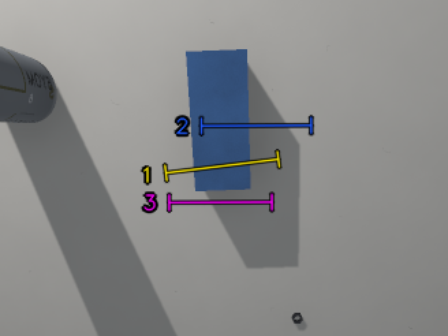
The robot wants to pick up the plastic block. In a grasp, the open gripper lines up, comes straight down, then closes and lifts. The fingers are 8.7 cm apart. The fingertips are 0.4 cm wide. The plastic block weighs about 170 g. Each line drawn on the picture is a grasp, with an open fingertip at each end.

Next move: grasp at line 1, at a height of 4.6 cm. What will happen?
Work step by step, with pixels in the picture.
Open fingertips: (165, 172) and (278, 159)
Way in: clear.
Between the pads: nothing. They close 0.3 cm short of it.
Answer: The fingers miss it, and close on air.
